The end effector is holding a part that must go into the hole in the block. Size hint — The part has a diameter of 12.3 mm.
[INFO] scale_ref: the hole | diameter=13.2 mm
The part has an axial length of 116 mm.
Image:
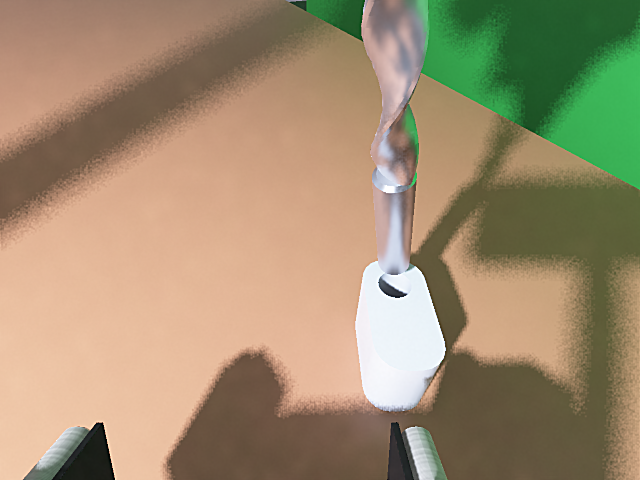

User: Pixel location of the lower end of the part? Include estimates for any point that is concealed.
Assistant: [393, 262]

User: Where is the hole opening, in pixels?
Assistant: [394, 284]

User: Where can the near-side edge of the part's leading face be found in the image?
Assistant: [391, 273]

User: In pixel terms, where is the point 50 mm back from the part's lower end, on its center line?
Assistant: [394, 177]

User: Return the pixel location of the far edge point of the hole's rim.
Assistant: [397, 272]

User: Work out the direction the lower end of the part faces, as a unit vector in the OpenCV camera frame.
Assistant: [0.17, 0.53, 0.83]

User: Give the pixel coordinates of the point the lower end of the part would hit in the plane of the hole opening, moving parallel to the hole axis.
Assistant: [390, 274]

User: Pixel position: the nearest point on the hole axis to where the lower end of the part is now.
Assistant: [398, 272]

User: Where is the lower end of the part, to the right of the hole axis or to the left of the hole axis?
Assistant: left

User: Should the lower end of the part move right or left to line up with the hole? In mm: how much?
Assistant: right, 2.5 mm

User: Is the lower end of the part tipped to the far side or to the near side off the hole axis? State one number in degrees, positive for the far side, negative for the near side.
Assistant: 16

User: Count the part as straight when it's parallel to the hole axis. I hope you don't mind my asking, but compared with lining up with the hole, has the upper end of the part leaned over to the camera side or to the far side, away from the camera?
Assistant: Camera side

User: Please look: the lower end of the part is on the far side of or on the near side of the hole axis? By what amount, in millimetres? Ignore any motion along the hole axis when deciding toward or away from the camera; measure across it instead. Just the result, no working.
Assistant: far side, 4.4 mm

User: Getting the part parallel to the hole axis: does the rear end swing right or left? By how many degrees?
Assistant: right, 6°
